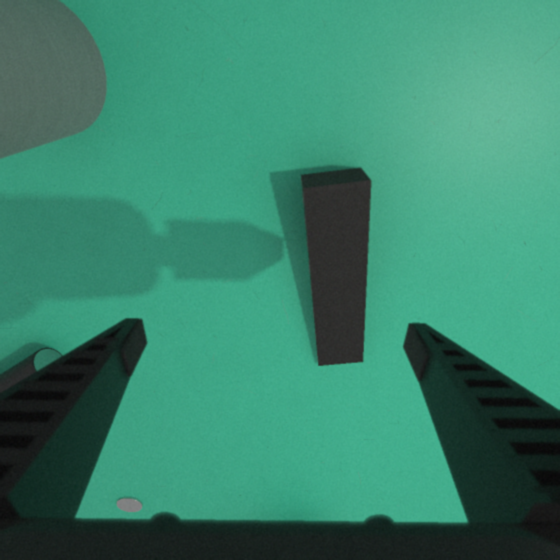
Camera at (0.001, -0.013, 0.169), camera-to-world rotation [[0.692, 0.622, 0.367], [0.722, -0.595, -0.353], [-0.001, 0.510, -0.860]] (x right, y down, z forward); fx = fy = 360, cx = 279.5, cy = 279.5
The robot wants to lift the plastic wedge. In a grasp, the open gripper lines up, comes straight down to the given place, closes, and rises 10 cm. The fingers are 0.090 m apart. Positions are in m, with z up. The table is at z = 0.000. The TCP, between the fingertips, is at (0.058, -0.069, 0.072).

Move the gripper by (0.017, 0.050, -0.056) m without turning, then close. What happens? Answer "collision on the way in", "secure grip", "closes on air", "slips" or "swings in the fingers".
secure grip

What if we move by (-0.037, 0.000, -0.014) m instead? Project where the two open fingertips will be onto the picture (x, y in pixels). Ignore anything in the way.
(67, 242) and (331, 246)

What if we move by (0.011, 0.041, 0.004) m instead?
(250, 286) and (540, 291)

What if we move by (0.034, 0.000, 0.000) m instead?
(219, 381) and (455, 385)

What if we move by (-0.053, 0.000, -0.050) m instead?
(77, 179) and (296, 183)

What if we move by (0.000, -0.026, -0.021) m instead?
(125, 332) and (339, 335)
